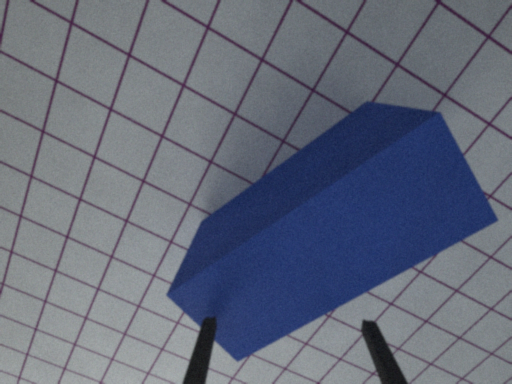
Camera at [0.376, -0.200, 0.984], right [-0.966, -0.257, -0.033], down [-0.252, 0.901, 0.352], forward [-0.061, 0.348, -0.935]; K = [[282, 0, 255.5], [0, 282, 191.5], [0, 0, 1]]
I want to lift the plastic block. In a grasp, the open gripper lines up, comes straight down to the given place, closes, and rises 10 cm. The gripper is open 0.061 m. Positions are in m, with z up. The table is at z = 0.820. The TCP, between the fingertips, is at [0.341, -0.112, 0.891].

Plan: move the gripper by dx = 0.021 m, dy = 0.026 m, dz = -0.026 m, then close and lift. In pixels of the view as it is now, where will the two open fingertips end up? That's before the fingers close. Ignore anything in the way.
[176, 310] and [289, 312]

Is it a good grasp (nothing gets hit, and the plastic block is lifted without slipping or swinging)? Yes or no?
No

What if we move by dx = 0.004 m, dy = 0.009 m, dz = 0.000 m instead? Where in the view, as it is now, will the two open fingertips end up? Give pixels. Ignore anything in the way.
[204, 334] and [345, 337]

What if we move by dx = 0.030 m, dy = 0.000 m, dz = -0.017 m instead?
[162, 279] and [290, 281]

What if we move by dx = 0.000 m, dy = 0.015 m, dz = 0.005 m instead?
[207, 355] and [351, 359]

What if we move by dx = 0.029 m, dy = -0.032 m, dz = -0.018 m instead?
[173, 222] and [313, 223]
